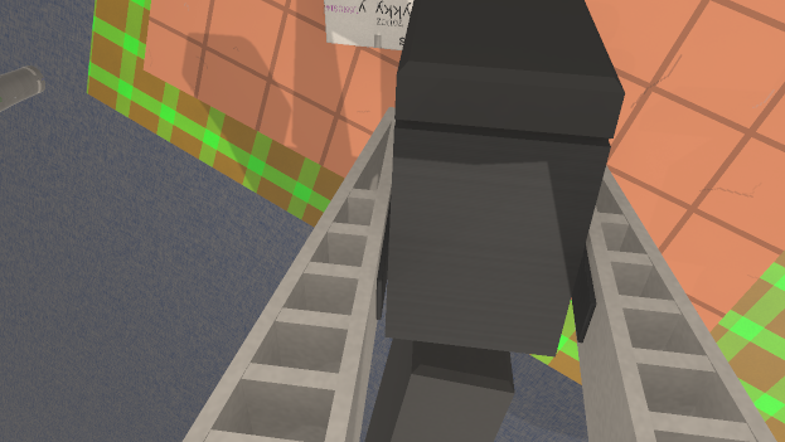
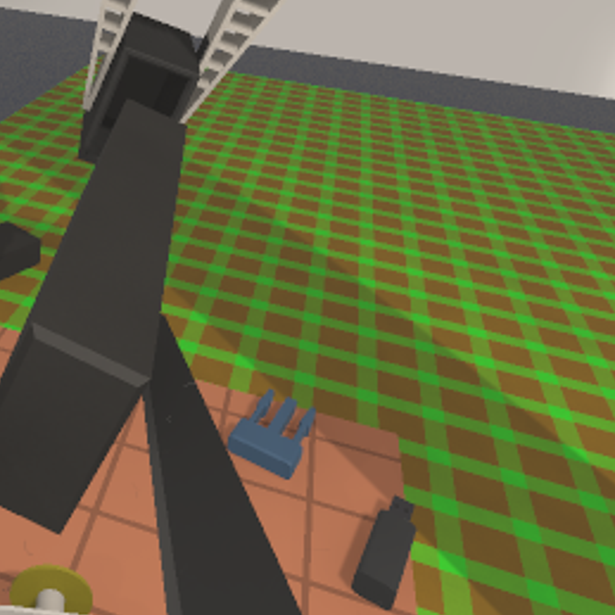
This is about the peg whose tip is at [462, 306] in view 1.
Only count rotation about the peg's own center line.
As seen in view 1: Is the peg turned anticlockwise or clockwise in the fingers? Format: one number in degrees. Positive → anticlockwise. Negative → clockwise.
23

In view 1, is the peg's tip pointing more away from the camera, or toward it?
toward
